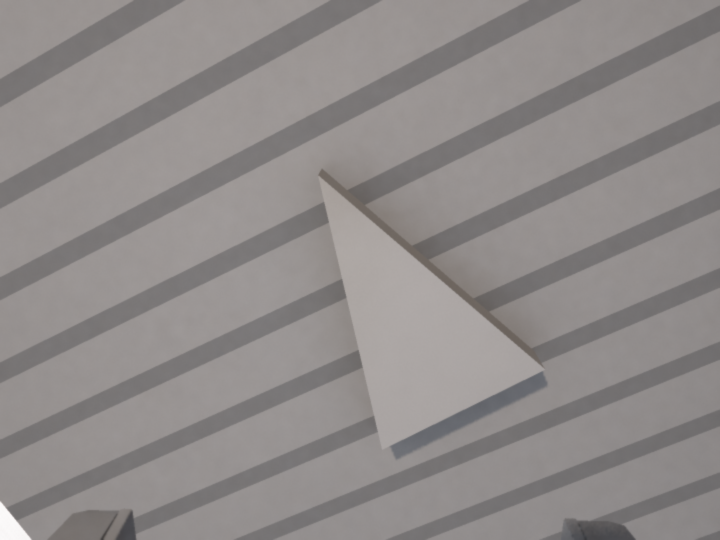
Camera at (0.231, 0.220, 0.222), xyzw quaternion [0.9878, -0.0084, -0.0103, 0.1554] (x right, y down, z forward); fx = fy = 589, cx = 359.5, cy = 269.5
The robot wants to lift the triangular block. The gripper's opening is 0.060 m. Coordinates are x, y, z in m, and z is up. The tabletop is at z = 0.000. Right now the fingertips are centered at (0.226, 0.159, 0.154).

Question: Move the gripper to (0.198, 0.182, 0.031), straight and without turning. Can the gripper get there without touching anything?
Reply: Yes.

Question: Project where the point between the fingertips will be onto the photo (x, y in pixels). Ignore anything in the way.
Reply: (273, 201)

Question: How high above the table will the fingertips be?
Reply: 0.031 m

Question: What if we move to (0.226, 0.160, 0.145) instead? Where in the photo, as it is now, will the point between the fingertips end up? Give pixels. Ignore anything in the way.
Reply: (349, 483)
